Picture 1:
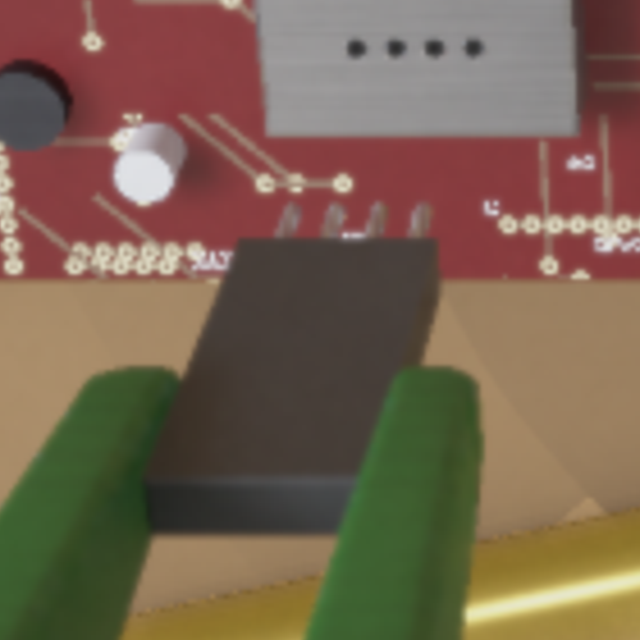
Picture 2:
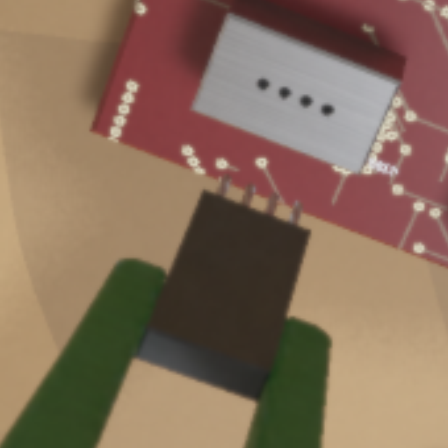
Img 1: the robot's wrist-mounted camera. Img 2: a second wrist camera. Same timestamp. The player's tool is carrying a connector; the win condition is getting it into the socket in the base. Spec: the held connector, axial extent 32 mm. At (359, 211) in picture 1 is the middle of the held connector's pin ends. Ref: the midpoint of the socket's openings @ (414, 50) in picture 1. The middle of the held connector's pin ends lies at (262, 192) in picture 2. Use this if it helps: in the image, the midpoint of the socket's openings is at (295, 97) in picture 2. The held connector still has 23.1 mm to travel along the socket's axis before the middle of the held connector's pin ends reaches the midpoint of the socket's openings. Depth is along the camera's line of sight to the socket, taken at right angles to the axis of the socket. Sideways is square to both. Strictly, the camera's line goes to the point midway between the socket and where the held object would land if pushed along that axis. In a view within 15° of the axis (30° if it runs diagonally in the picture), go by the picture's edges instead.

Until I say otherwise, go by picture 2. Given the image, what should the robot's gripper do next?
It's lined up and straight, so guide it straight in.
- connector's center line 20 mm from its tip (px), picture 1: (301, 383)
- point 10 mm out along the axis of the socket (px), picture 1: (392, 116)
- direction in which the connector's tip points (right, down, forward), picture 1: [0.00, -0.45, 0.89]
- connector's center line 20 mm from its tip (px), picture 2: (227, 292)
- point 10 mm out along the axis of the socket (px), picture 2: (282, 135)
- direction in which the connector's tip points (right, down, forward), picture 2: [0.01, -0.45, 0.89]
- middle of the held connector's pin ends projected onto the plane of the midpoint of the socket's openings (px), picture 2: (294, 98)
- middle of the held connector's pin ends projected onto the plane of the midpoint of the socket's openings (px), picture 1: (414, 48)
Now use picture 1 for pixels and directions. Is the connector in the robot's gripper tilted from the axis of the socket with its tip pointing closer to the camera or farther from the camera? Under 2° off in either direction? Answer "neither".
neither
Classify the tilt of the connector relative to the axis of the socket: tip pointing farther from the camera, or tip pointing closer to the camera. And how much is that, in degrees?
0°
